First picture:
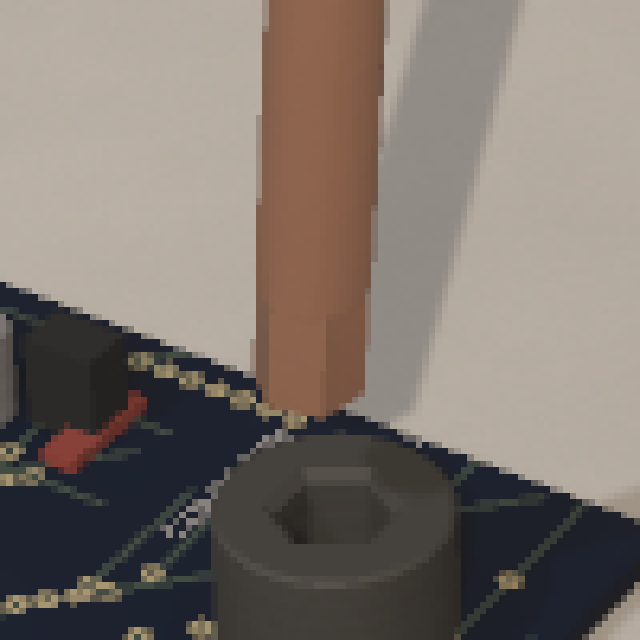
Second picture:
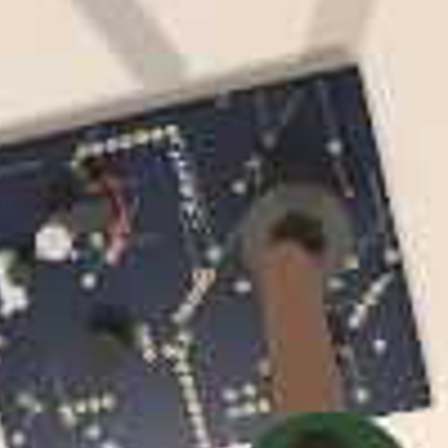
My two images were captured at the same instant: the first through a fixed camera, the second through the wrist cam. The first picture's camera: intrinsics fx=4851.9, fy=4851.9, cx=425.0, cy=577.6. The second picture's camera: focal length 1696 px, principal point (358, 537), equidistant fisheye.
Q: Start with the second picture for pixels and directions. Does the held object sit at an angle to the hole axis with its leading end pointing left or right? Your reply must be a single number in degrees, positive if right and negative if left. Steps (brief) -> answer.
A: Leading end at (286, 264)
50 mm back along its center line: (305, 381)
If it were straight, that would be at (271, 386)
The difference has a component of 34.0 px right
At about 7.92 px/mm, that's 34.0 / 7.92 = 4.3 mm
Its rear end leans asin(4.3 / 50) = 5° that way, so its leading end points left
Answer: -5
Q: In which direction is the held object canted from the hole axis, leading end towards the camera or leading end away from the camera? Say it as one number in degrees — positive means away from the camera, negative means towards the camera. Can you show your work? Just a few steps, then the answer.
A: If it were straight, the held object would be seen about 18° from end-on
It's seen about 17° from end-on
Its rear end leans 18 - 17 = 1° towards the camera, so its leading end points away from the camera
Answer: 1
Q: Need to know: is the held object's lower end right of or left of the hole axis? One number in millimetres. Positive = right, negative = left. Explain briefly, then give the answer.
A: Leading end at (286, 264), hole at (296, 238)
Gap along the axis ≈ 10.7 mm
Pushed straight in, it lands at (289, 244)
Its miss has a component of 6.8 px left
Scale that way ≈ 6.27 px/mm
Offset = 6.8 / 6.27 = 1.1 mm
Answer: -1.1
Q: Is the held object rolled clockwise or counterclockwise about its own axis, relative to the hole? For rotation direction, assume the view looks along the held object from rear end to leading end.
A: clockwise
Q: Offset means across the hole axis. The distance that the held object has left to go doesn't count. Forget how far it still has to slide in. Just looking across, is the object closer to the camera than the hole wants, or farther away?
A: farther away
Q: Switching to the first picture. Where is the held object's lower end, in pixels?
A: (308, 387)
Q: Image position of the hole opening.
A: (333, 505)
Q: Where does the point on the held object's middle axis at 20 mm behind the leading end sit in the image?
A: (318, 168)
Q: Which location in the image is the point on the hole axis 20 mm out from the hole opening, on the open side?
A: (325, 285)
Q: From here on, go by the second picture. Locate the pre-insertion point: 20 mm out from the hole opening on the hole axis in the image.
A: (292, 277)
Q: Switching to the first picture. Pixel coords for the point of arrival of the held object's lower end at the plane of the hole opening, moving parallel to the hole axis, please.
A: (312, 504)
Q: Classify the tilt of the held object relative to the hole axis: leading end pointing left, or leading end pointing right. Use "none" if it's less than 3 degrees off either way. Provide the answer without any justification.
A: left
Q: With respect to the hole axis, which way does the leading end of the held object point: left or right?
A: left
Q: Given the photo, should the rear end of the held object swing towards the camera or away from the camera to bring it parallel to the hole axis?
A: away
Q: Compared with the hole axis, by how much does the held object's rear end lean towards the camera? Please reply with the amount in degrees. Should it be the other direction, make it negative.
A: 3
